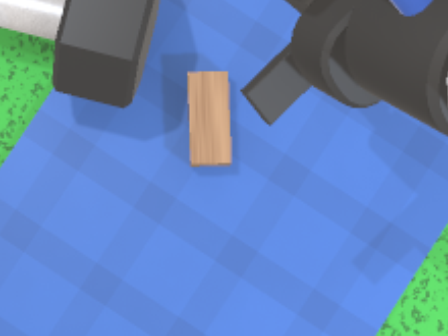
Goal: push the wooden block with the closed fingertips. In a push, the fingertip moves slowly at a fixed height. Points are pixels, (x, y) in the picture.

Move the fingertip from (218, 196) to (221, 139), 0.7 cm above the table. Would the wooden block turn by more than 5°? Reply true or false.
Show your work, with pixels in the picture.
In the picture, it goes mostly up.
The center of mass is at (209, 119).
The push's line passes right of the center of mass.
Pushing up, right of the center of mass, turns it counterclockwise.
Answer: true
